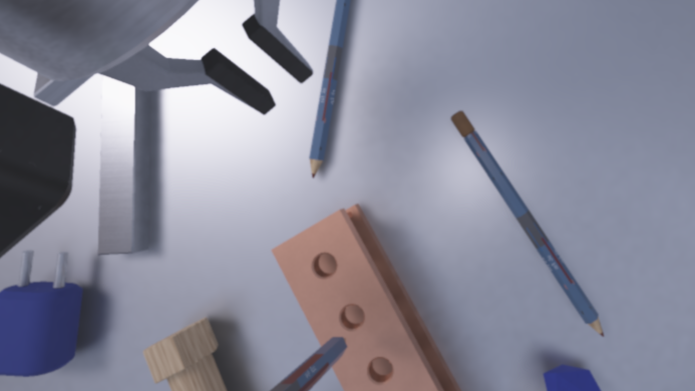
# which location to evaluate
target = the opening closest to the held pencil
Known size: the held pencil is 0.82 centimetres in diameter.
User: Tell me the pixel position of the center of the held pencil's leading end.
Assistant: [345, 339]
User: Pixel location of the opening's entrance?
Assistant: [351, 317]
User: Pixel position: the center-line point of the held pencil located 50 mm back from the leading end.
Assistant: [295, 386]
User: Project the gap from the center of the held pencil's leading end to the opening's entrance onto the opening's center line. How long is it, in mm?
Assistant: 11 mm
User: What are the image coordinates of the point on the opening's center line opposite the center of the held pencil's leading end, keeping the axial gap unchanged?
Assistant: [344, 326]
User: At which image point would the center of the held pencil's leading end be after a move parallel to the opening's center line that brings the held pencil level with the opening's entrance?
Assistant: [352, 329]
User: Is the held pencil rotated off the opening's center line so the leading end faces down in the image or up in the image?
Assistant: down
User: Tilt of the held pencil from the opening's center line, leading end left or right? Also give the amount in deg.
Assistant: right, 1 degree
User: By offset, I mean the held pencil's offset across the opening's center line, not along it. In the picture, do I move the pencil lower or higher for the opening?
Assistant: Move it higher in the picture.
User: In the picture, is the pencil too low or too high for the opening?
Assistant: It's too low in the picture.
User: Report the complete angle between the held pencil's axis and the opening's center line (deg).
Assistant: 6 degrees
